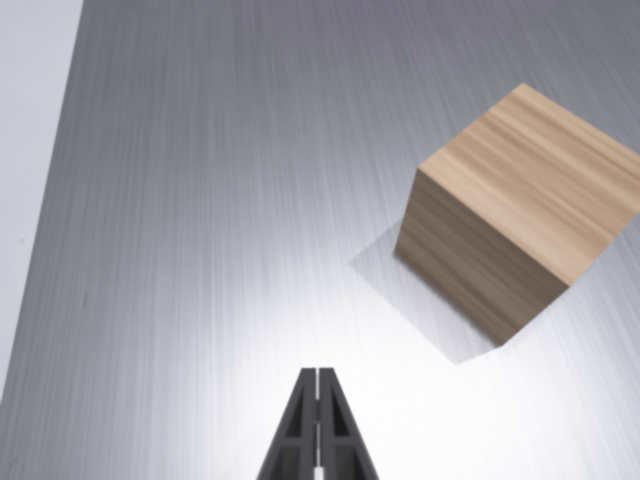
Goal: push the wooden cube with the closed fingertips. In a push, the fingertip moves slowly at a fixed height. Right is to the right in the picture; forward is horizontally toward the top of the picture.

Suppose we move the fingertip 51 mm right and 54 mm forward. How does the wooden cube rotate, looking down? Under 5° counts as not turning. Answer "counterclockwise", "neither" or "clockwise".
clockwise

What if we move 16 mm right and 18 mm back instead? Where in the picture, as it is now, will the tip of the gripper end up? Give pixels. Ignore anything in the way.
(387, 467)

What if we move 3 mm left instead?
(304, 386)

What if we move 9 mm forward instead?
(317, 351)
